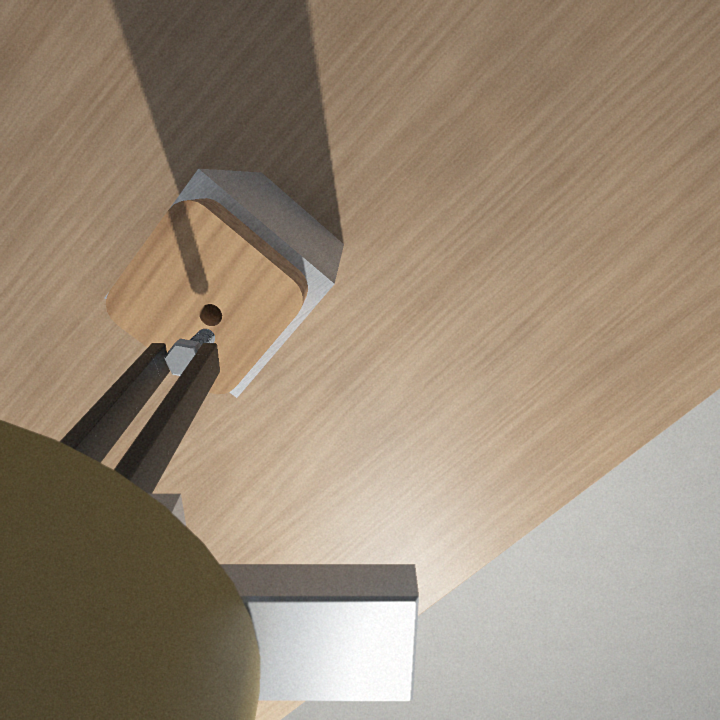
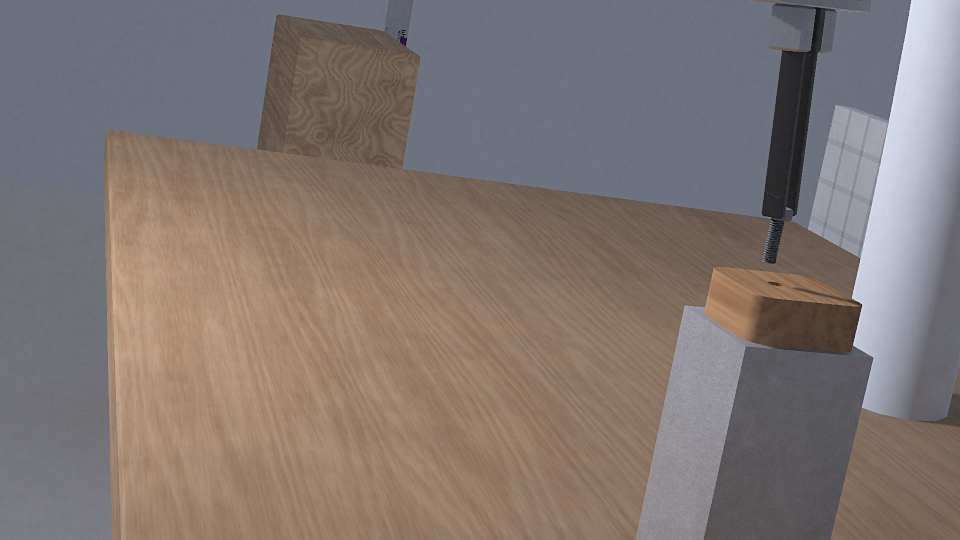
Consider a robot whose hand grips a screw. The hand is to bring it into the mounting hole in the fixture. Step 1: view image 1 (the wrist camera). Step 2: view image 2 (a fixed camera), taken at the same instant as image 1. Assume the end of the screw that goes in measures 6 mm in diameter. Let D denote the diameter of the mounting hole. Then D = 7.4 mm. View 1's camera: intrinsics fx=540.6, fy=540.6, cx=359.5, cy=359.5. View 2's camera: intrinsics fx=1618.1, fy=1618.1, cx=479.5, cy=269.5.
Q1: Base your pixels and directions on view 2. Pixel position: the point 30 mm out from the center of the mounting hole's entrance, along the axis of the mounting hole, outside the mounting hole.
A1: (791, 214)
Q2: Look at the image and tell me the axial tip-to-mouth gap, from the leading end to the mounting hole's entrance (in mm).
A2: 8.1 mm
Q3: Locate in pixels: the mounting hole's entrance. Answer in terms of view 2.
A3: (776, 284)
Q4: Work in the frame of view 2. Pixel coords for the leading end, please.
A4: (768, 262)
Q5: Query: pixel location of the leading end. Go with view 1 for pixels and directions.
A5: (206, 337)
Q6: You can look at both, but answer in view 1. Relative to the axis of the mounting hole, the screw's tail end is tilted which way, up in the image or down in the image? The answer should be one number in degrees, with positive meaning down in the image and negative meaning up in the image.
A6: 0.0
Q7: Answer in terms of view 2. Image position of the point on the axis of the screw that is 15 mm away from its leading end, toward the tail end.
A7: (776, 227)
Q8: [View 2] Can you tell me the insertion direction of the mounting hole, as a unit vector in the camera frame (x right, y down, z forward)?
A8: [-0.17, 0.96, 0.22]
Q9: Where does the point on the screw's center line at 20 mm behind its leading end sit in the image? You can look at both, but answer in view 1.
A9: (186, 357)
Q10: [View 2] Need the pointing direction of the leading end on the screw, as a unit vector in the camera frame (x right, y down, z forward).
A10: [-0.17, 0.96, 0.22]
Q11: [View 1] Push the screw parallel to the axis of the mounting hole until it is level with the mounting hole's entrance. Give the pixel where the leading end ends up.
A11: (212, 330)
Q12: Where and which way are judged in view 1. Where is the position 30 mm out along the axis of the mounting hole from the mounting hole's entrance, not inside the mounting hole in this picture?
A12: (181, 341)
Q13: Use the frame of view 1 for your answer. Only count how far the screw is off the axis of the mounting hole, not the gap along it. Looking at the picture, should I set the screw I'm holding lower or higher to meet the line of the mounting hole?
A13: higher
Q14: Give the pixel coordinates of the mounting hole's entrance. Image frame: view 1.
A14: (210, 315)
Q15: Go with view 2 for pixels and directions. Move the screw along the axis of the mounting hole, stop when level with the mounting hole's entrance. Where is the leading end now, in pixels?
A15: (764, 280)
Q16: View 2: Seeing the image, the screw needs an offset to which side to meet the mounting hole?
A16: The right
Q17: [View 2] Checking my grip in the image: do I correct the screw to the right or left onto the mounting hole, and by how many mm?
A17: Right, 4.9 mm
